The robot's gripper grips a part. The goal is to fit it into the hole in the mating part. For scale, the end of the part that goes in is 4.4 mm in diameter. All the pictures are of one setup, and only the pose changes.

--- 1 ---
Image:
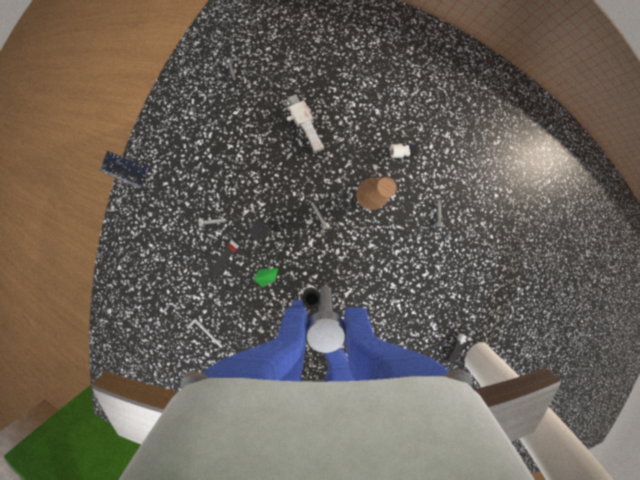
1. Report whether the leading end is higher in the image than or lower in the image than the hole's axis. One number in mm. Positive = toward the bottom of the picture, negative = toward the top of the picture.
-4
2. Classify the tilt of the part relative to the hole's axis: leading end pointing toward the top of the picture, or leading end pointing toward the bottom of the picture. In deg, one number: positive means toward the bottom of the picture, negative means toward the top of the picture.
-17
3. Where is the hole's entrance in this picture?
(311, 299)
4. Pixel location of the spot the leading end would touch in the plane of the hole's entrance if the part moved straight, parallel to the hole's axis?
(325, 290)

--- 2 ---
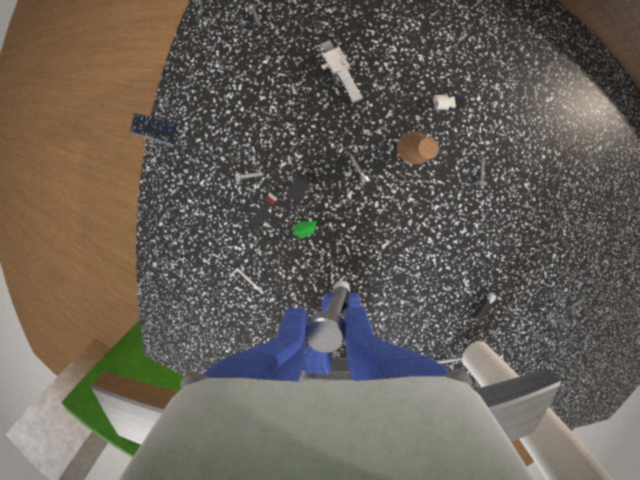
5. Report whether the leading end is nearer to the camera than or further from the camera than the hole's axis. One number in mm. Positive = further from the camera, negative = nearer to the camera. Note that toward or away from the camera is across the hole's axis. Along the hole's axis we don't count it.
-11
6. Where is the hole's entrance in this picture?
(340, 305)
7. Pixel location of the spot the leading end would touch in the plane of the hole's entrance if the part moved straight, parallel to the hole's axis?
(341, 283)

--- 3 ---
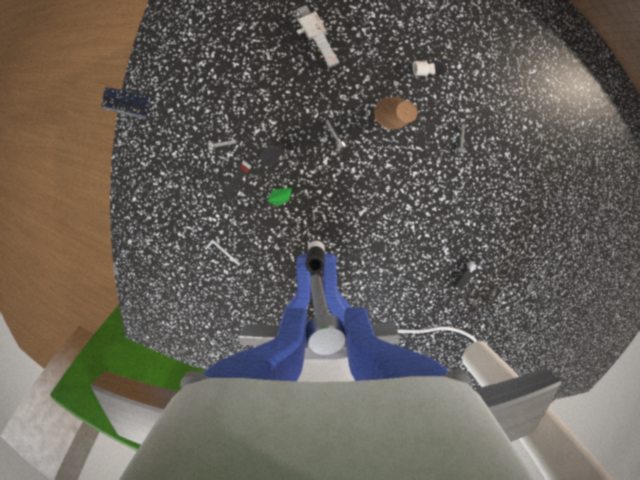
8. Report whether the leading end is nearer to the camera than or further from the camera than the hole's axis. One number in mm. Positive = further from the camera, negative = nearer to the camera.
3
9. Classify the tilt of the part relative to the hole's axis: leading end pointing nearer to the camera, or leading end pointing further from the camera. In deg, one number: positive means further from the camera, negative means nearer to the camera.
-5
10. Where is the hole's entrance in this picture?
(314, 265)
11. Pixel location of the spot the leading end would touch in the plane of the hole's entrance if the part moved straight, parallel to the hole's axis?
(316, 271)

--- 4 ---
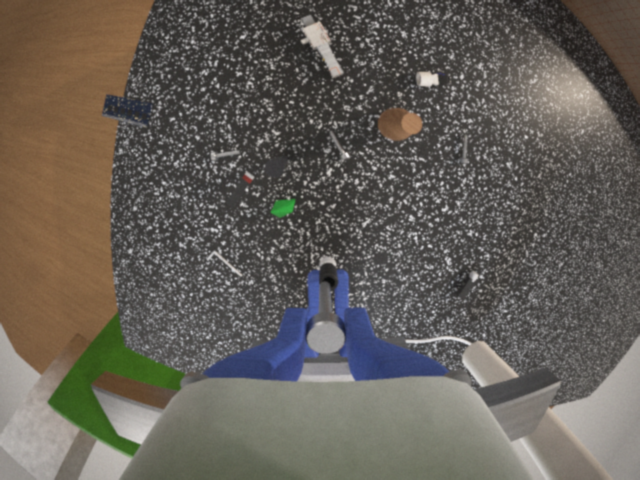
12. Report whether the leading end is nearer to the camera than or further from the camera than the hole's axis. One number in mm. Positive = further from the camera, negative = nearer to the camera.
0
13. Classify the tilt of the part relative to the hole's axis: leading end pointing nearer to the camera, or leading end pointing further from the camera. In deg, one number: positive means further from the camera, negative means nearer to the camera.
0
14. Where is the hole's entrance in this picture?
(328, 282)
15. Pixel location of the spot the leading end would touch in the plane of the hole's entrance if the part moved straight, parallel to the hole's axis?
(324, 282)

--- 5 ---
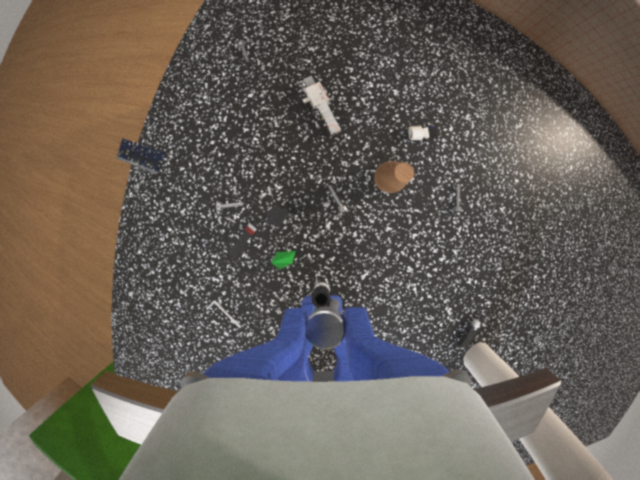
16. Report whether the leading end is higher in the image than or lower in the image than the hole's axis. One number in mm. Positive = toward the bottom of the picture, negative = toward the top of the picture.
1
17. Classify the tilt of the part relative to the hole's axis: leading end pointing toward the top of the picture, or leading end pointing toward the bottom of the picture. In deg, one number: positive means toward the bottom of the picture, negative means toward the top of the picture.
1
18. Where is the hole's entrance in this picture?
(321, 299)
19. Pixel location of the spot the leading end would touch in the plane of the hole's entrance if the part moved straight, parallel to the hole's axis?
(333, 301)

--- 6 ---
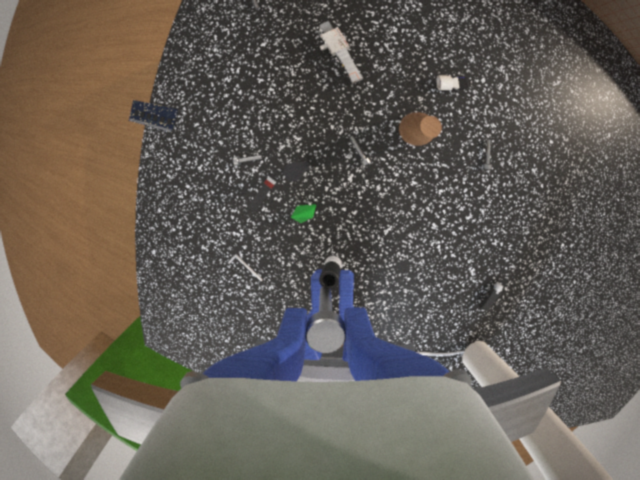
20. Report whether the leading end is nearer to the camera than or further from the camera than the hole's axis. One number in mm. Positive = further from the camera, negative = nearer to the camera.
4
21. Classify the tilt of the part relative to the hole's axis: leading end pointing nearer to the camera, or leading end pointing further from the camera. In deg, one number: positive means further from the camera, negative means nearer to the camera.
3
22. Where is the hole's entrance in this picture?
(328, 280)
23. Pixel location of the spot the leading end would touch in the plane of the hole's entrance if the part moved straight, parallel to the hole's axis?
(325, 290)

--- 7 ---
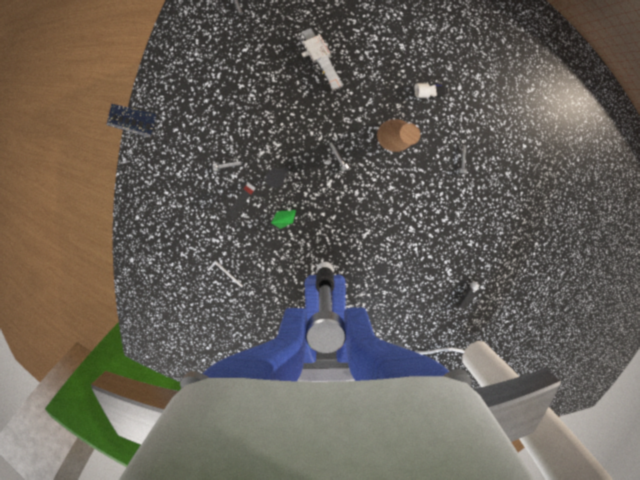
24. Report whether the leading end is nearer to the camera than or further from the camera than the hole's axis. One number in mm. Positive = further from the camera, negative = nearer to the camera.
0
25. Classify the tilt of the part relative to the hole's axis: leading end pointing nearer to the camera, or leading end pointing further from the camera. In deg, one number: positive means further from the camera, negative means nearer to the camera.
0
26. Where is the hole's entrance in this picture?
(325, 285)
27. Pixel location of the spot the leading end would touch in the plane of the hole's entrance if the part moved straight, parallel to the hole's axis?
(325, 286)

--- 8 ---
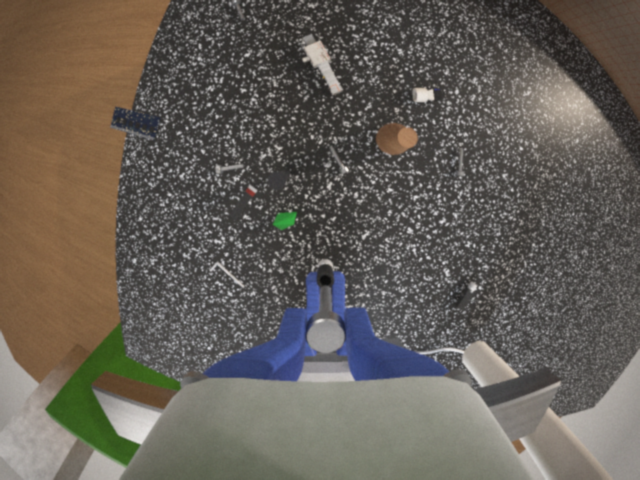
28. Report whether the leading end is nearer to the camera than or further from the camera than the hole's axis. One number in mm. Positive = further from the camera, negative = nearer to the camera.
0
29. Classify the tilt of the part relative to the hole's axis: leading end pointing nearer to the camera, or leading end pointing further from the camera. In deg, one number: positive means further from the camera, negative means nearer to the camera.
0
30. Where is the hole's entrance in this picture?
(325, 280)
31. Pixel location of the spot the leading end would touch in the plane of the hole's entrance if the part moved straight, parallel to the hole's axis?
(325, 280)
